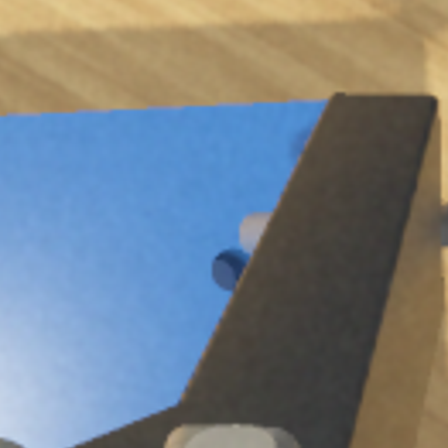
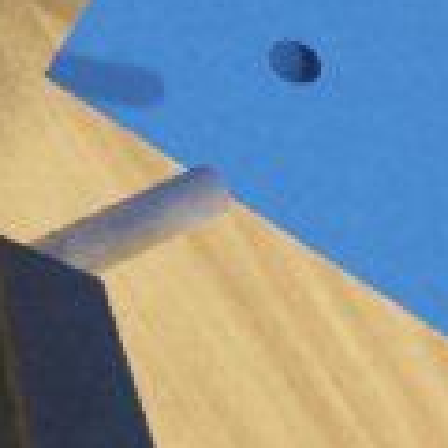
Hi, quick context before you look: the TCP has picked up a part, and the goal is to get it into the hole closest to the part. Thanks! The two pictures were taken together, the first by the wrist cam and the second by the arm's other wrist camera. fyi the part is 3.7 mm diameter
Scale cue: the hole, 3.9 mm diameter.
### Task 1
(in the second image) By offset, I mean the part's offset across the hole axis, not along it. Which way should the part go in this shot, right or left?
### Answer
It should go right.
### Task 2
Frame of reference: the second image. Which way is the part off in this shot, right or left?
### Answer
It's off to the left.
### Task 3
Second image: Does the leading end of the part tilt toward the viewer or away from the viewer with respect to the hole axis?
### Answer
away
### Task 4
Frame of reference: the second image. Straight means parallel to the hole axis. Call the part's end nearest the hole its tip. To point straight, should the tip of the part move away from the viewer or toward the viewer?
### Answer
toward
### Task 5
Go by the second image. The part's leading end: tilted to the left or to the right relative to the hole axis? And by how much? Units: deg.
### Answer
right, 24°
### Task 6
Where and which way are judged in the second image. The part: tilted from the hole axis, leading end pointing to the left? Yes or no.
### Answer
no
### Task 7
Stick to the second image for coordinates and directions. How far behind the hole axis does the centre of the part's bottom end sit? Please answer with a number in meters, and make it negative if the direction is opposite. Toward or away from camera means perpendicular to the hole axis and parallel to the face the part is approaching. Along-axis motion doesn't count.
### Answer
+0.002
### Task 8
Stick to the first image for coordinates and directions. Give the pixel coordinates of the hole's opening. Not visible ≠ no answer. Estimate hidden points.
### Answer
(233, 270)
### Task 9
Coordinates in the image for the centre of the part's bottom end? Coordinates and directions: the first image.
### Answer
(255, 234)
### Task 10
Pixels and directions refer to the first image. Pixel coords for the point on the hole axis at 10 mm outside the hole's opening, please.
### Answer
(247, 262)
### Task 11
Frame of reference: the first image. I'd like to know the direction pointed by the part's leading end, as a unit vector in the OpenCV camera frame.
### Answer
[-0.66, 0.05, 0.75]
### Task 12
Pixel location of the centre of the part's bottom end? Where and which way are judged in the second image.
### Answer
(211, 190)
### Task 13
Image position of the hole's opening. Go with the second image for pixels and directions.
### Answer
(294, 62)
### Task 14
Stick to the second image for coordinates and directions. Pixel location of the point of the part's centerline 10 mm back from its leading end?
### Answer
(110, 236)
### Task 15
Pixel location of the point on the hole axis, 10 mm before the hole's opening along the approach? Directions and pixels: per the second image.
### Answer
(244, 151)
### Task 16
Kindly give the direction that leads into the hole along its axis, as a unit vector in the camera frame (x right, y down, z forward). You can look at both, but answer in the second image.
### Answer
[0.48, -0.57, 0.67]
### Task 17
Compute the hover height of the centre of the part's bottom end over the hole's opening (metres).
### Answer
0.013 m
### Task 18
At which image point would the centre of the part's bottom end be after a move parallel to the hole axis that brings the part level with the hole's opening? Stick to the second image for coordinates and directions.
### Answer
(275, 77)
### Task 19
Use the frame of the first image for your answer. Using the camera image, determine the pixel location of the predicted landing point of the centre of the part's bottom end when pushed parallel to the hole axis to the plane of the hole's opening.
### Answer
(236, 245)
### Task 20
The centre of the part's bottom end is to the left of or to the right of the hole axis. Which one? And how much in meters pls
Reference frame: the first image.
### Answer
0.000 m
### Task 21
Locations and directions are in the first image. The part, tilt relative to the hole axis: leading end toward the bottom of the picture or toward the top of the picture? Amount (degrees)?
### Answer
up, 2°
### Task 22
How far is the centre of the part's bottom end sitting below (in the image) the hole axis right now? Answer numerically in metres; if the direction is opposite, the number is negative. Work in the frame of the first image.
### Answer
-0.002
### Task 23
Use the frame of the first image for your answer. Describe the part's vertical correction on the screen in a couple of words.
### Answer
Move it down
